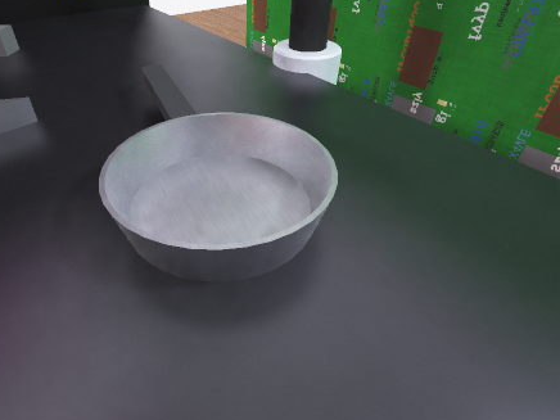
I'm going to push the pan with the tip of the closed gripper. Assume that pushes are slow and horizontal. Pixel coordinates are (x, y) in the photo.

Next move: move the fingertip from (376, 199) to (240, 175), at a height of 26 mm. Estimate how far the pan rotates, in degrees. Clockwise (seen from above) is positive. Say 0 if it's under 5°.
0
